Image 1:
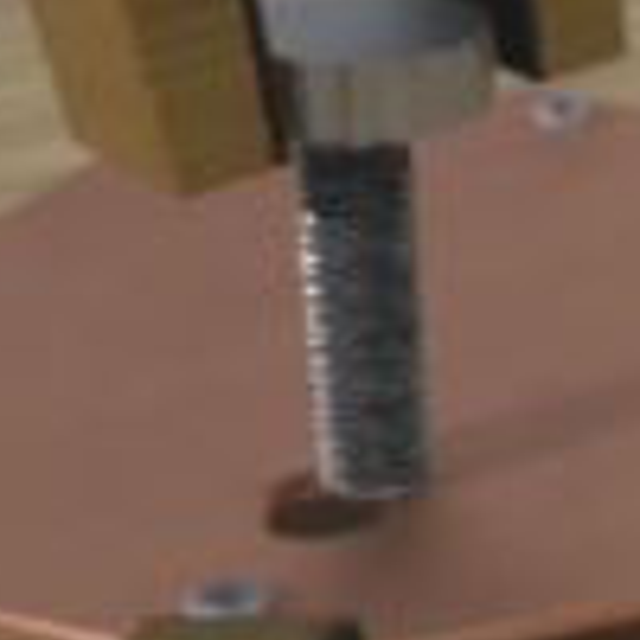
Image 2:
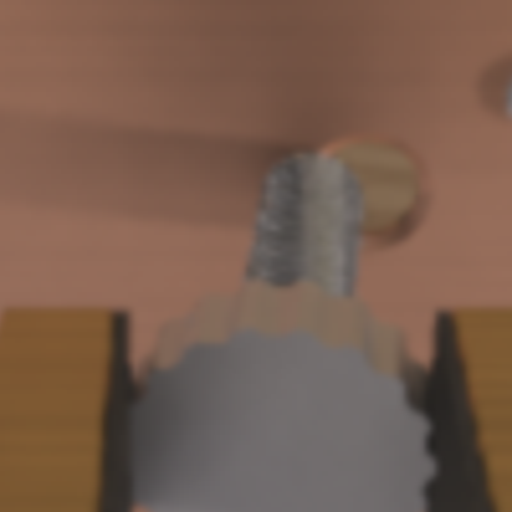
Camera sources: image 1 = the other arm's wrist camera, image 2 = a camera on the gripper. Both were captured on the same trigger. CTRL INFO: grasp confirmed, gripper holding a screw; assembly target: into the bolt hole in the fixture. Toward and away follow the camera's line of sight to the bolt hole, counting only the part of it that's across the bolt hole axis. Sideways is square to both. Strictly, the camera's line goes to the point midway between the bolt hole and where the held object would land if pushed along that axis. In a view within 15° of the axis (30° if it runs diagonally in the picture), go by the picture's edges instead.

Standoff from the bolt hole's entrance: 1 mm

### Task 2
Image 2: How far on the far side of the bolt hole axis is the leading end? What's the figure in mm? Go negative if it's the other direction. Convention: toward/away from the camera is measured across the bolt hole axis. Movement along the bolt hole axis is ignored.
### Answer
-1
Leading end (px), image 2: (312,197)

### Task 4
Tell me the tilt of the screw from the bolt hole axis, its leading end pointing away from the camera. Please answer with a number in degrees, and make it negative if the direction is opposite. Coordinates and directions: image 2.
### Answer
+1
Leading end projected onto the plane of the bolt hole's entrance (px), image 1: (376,483)
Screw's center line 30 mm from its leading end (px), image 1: (347,72)

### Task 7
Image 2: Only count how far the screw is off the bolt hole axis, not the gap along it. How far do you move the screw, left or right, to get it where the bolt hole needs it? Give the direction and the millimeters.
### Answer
4 mm right
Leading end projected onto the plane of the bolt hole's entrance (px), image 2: (311,193)
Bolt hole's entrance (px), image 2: (365,195)
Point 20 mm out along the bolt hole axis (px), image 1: (274,246)
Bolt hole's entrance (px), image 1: (325,503)
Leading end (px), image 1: (375,476)
